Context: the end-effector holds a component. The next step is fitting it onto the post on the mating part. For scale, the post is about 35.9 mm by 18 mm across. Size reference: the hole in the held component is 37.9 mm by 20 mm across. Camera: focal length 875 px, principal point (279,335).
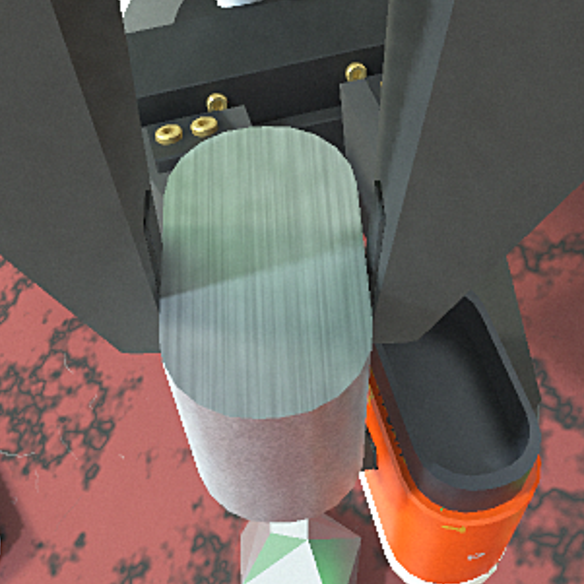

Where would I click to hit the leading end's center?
(277,387)
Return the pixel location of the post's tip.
(451,375)
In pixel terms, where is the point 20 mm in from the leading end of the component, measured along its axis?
(268,312)
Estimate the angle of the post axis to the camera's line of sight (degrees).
30
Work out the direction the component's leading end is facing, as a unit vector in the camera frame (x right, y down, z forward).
[0.05, 0.52, 0.85]
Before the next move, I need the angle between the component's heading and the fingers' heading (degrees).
3
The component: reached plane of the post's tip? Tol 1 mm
Yes
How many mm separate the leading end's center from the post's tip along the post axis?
0 mm
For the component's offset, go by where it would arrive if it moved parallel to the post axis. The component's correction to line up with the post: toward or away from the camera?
Away
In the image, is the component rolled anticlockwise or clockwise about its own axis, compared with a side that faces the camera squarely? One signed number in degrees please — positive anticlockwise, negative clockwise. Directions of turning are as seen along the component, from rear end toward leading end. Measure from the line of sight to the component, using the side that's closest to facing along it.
-3
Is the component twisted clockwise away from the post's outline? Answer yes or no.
Yes
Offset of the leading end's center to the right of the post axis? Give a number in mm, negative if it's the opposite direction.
-25
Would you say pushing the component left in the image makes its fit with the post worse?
Yes
